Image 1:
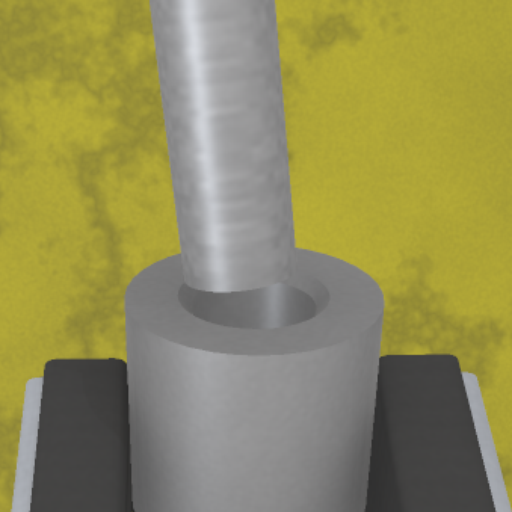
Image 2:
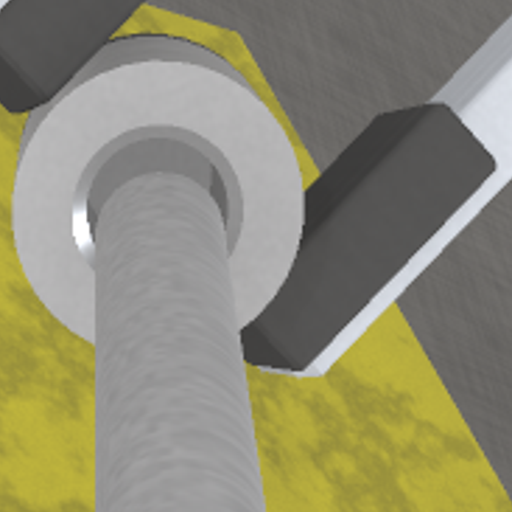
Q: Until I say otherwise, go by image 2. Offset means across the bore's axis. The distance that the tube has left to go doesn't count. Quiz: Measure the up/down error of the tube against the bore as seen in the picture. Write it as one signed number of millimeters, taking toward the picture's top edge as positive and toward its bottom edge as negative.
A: -1.6 mm
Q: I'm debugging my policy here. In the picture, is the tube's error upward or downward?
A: Downward
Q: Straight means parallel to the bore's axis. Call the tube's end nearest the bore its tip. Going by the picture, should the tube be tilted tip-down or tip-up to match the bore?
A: tip-down
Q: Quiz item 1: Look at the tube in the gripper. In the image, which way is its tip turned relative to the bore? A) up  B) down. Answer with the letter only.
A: A
